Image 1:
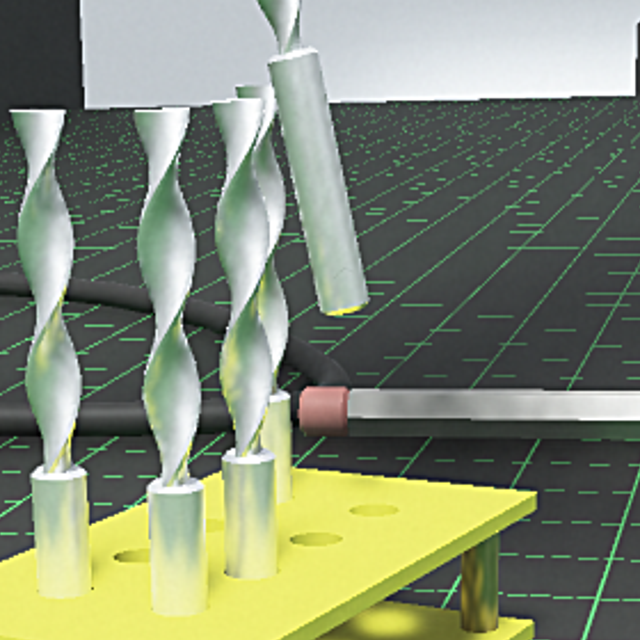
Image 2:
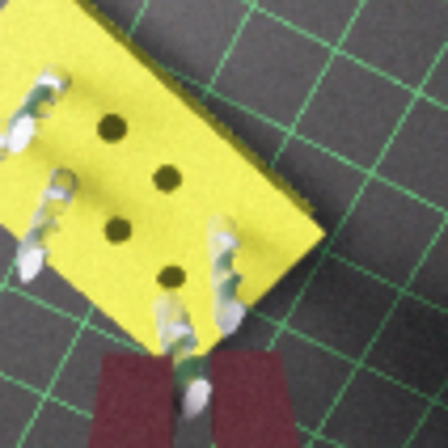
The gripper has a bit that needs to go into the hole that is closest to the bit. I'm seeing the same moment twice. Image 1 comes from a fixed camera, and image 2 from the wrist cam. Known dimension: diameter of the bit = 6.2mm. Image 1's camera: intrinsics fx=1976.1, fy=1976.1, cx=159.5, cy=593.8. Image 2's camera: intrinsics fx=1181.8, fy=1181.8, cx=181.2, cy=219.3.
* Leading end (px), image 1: (345, 310)
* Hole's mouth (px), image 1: (374, 510)
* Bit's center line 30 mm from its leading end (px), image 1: (295, 69)
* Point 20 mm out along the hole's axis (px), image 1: (372, 357)
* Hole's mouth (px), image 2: (171, 278)
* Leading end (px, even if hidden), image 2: (170, 306)
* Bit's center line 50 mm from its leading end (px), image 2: (185, 364)
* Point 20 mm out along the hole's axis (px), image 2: (170, 312)
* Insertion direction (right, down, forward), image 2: [0.00, -0.28, 0.96]
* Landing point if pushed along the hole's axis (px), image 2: (171, 263)
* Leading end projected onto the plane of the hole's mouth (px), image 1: (348, 512)
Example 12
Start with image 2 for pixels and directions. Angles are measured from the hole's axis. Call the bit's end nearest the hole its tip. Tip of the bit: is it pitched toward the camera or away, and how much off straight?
Away, 11°
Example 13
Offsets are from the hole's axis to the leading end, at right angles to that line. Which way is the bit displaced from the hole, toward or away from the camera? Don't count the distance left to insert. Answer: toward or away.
toward
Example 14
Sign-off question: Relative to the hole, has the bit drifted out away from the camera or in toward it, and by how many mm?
In toward the camera, 3 mm
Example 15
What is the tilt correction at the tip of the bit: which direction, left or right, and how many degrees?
Right, 3°
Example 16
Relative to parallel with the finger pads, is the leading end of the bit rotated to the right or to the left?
Left
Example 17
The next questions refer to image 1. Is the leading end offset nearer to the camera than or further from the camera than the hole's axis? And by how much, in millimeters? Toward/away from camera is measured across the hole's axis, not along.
Nearer, 1 mm
